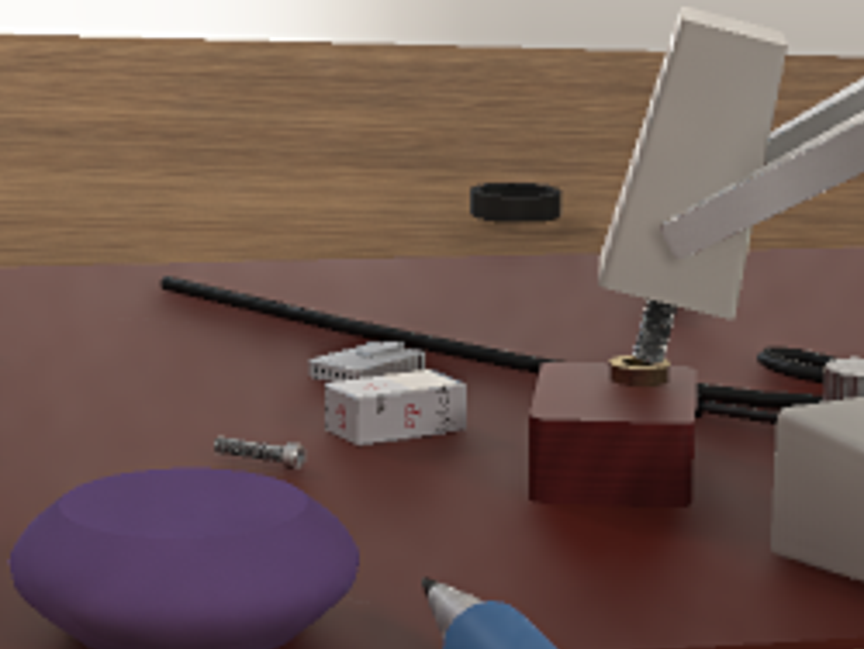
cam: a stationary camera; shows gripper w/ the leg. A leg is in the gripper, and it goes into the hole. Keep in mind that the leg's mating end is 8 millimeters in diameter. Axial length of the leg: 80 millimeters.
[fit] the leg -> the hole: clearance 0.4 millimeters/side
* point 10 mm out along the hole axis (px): x=641, y=321
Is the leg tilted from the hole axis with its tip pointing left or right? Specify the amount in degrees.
12 deg left
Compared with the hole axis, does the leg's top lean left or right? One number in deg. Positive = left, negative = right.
-12
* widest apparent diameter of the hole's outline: 36 px
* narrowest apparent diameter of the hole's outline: 9 px
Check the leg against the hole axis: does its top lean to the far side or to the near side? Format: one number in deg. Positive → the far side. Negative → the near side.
-1
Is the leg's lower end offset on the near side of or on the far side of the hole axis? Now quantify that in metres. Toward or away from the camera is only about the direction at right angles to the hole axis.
Unclear from this view: probably between 0.0070 m to the near side and 0.0080 m to the far side. I'd look again from closer, or from another side.
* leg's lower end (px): x=647, y=358
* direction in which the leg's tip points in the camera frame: [-0.24, 0.89, 0.38]
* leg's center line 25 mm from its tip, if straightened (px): x=651, y=255
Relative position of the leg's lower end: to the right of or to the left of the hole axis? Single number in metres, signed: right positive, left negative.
0.0019
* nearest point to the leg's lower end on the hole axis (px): x=639, y=356
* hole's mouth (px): x=639, y=362
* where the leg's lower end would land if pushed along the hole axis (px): x=647, y=364
